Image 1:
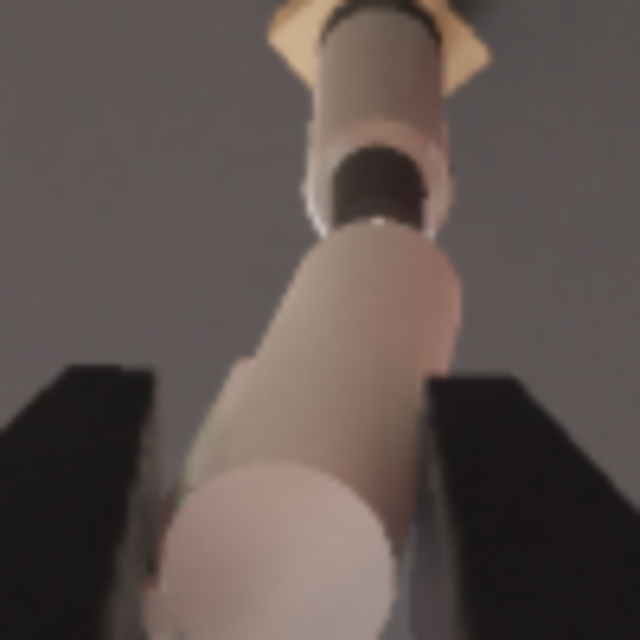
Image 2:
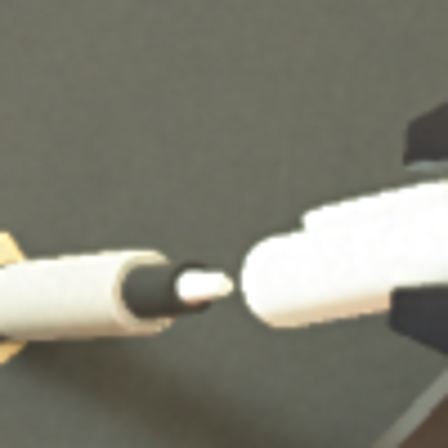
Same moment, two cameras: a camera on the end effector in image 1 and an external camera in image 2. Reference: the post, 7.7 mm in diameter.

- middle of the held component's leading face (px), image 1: (377, 301)
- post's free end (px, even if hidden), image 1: (376, 280)
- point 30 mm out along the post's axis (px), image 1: (374, 432)
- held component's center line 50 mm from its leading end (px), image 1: (292, 534)
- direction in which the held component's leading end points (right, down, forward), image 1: [0.09, -0.19, 0.98]
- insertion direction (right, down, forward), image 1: [0.01, -0.27, 0.96]
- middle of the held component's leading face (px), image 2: (280, 284)
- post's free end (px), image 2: (224, 285)
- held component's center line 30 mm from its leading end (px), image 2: (420, 255)
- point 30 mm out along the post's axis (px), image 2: (339, 276)
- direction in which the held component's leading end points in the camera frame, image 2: [-0.48, 0.06, 0.88]
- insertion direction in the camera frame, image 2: [-0.40, -0.02, 0.92]
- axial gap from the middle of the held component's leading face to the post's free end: 11.1 mm
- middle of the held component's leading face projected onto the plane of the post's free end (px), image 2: (238, 287)
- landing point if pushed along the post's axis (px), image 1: (377, 251)

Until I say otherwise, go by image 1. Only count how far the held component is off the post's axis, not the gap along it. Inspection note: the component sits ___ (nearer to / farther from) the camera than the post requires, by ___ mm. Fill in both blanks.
Nearer to, 2.1 mm

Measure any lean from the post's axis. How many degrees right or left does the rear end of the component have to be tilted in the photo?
5° right.

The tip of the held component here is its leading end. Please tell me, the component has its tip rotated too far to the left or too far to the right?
Too far to the right.

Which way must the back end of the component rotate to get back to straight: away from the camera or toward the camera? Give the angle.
Away from the camera, 5°

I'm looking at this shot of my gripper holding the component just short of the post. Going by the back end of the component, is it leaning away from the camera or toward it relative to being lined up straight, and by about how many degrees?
Toward the camera, 5°
